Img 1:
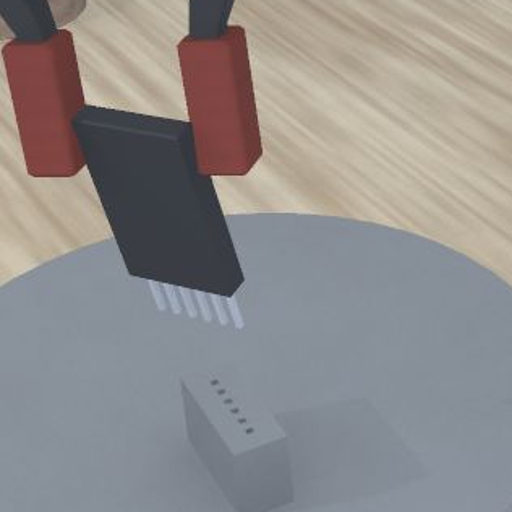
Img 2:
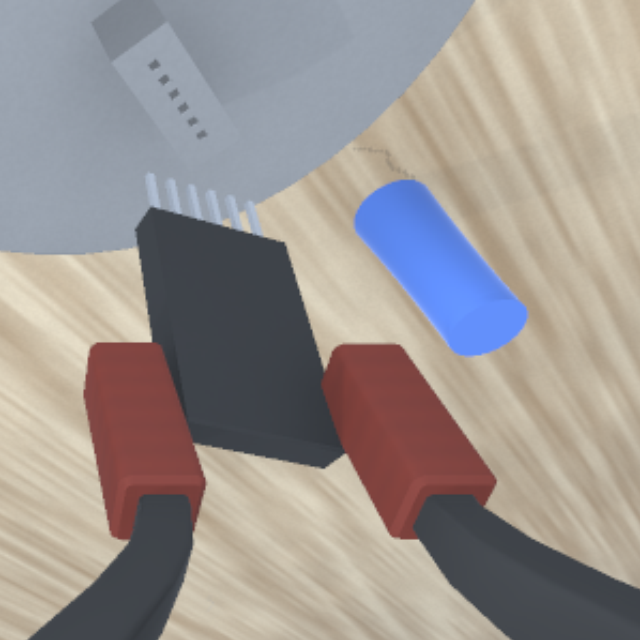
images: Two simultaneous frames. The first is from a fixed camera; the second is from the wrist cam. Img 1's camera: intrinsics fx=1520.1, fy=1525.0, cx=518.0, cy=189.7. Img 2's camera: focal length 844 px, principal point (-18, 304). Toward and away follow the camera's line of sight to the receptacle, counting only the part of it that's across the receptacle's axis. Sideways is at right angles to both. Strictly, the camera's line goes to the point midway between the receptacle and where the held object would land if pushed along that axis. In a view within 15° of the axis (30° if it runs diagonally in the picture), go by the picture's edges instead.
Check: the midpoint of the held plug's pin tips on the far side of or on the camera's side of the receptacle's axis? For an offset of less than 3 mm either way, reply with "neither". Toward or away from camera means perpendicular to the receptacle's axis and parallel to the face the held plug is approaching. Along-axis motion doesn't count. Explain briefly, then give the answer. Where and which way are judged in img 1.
Img 1: tip at (200, 317), receptacle at (232, 405)
Img 2: tip at (200, 189), receptacle at (179, 101)
Let g be the gap along the axis, d the offset away from img 1's camera, and s the offset to the right in img 1
s ≈ -2.7 mm
In img 1 it looks 12.3 mm out along the axis: 0.79 g + 0.61 d = 12.3
In img 2 it looks 9.6 mm out along the axis: 0.55 g - 0.8 d + 0.21 s = 9.6
Solving: g = 16.6 mm, d = -1.3 mm
Answer: neither
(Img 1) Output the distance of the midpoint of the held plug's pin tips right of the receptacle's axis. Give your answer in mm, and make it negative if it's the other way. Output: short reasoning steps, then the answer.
Tip at (200, 317), receptacle at (232, 405)
Gap along the axis ≈ 16.5 mm
Pushed straight in, it lands at (213, 413)
Its miss has a component of 19.5 px left
Scale that way ≈ 7.23 px/mm
Offset = 19.5 / 7.23 = 2.7 mm
Answer: -2.7
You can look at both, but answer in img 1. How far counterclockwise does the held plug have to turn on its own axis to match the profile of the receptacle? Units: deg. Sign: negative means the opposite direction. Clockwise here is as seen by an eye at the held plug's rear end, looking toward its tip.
-34
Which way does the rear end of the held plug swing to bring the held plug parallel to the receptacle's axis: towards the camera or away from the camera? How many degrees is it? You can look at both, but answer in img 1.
Away, 6°
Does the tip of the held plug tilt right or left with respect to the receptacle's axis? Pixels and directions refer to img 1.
Right
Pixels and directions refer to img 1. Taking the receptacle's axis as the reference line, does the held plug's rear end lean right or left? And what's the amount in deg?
Left, 9°
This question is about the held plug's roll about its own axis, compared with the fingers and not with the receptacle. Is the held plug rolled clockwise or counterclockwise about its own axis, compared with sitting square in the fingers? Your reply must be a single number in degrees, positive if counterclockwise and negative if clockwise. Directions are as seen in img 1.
-17
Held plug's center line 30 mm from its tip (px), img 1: (137, 140)
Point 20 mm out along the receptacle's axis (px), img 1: (217, 288)
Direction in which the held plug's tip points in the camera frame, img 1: [0.13, 0.78, 0.62]
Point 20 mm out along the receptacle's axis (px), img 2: (231, 189)
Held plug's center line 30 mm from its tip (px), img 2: (252, 415)
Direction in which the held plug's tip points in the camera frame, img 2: [0.01, -0.77, 0.64]
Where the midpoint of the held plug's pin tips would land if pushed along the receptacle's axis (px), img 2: (160, 117)
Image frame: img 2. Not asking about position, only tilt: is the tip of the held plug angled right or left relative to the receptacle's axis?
Right
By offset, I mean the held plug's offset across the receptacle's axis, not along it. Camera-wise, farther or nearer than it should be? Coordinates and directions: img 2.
Farther
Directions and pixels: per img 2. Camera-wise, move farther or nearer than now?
Nearer
